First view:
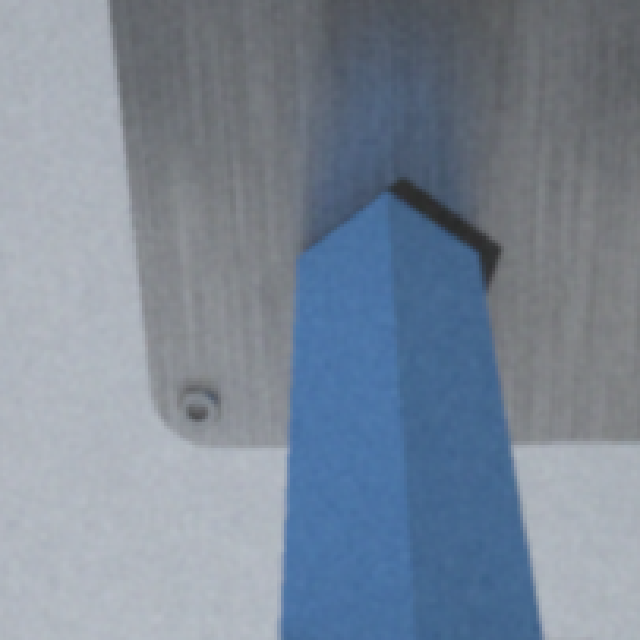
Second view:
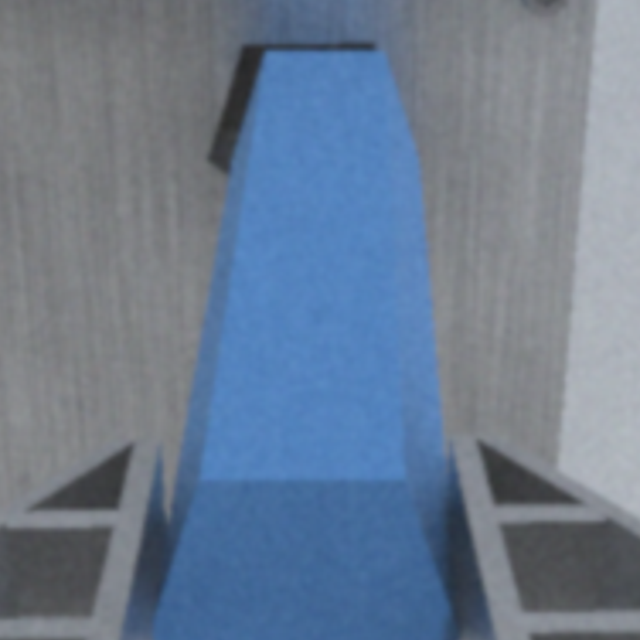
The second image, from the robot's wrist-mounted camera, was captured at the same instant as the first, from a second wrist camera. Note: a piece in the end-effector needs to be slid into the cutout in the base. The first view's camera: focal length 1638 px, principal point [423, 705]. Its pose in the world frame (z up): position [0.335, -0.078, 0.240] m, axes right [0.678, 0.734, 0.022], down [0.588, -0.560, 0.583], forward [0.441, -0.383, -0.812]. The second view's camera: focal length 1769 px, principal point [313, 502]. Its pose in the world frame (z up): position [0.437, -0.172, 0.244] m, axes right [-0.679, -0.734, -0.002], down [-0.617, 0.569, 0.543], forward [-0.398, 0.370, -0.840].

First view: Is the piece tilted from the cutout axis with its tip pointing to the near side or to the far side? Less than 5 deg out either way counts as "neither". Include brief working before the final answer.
If it were straight, the piece would be seen about 21° from end-on
It's seen about 24° from end-on
Its tail end leans 24 - 21 = 3° to the far side, so its tip points to the near side
So: neither
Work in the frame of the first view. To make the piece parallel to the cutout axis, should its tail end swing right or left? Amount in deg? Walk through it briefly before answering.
Tip at [388, 283]
50 mm back along its center line: [402, 515]
If it were straight, that would be at [391, 496]
The difference has a component of 10.7 px right
At about 11.31 px/mm, that's 10.7 / 11.31 = 0.9 mm
Its tail end leans asin(0.9 / 50) = 1° that way, so its tip points left
So: Left, 1 deg
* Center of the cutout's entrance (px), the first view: [404, 279]
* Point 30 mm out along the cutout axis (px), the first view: [408, 393]
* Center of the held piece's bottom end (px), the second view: [325, 130]
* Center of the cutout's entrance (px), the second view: [308, 129]
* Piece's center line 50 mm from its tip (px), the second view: [316, 327]
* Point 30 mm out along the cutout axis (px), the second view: [307, 247]
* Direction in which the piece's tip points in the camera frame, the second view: [0.02, -0.51, 0.86]
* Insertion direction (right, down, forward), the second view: [0.00, -0.54, 0.84]
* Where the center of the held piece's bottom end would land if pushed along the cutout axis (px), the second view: [325, 128]
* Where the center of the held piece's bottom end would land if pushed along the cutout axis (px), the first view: [388, 281]
